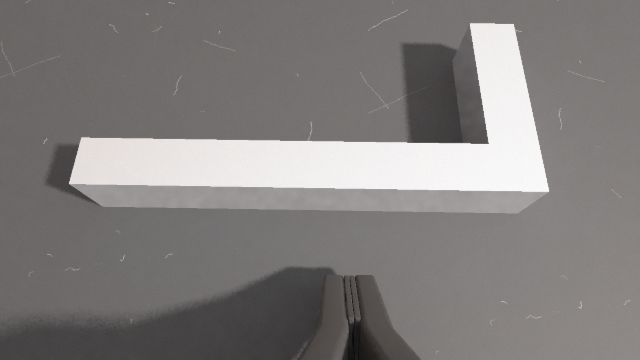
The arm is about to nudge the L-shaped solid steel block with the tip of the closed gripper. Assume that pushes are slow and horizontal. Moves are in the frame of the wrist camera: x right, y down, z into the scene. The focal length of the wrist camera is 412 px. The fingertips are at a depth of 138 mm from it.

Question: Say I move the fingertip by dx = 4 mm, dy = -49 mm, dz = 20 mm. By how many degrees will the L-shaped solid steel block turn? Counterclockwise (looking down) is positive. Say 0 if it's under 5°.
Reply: 0

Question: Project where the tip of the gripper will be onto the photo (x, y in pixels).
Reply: (355, 153)

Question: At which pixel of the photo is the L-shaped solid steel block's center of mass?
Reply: (358, 155)

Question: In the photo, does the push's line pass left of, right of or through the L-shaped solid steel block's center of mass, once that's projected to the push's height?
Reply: Through it

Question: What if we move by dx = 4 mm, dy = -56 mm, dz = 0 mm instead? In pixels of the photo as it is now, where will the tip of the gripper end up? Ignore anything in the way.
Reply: (359, 128)

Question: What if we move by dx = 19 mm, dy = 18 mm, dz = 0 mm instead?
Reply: (403, 350)
